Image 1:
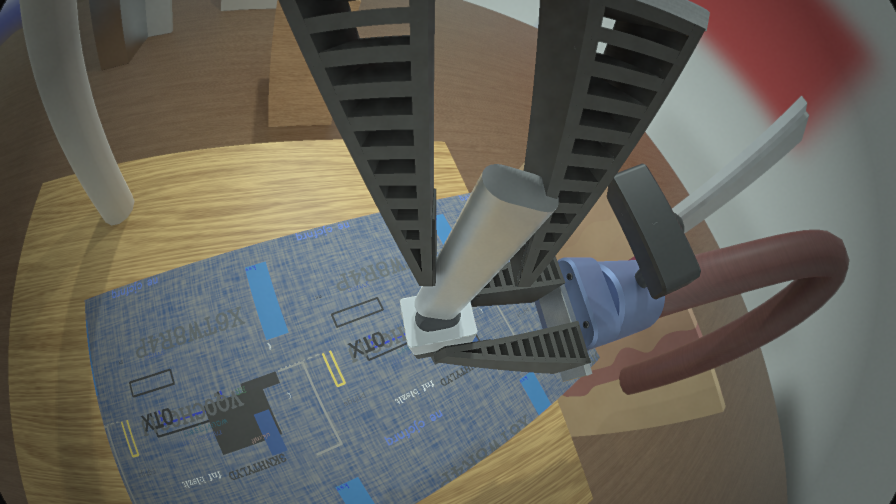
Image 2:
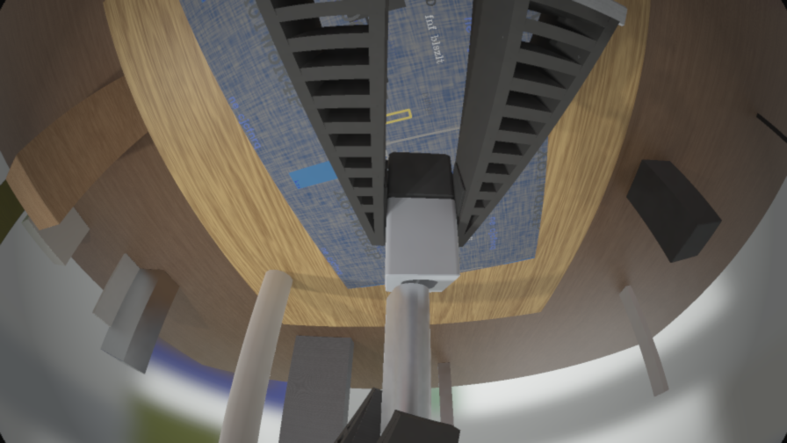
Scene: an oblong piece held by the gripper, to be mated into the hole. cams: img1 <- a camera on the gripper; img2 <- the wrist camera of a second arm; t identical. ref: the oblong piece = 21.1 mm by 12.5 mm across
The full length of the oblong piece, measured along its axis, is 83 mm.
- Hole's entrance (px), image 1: (438, 316)
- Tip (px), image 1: (436, 305)
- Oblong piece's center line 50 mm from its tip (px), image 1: (475, 253)
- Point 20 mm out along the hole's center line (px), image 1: (437, 304)
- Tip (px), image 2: (407, 295)
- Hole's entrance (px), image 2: (418, 285)
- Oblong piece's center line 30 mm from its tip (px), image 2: (405, 378)
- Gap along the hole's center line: 4.0 mm
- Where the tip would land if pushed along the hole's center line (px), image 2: (407, 284)
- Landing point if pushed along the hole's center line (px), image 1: (437, 308)
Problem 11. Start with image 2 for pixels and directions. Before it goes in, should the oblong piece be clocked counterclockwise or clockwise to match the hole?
counterclockwise
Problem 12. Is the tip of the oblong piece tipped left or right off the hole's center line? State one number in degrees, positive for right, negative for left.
-0.2
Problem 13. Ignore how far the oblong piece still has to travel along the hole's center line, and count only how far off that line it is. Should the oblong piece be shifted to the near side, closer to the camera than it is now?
No
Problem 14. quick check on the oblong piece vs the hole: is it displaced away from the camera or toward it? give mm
toward the camera, 0.8 mm
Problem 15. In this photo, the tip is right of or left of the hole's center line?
Left
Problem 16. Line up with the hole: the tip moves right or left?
Right
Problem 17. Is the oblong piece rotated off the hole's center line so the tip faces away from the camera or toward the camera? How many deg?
Away, 15.8°
